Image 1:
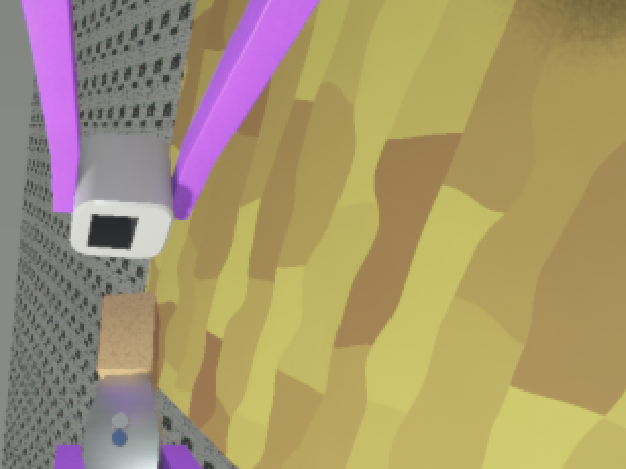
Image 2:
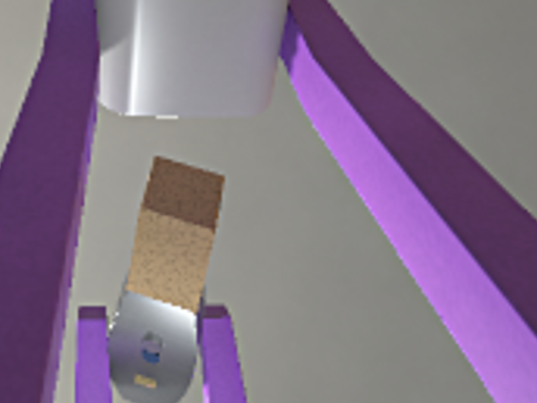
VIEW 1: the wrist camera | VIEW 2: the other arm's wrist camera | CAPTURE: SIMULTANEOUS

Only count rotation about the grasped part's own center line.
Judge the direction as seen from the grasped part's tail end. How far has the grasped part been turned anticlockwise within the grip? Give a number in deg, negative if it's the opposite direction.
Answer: 17.4
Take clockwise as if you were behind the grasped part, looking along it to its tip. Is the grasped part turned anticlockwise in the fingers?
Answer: Yes
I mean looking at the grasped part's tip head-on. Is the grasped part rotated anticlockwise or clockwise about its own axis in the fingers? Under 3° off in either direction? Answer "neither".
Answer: Clockwise
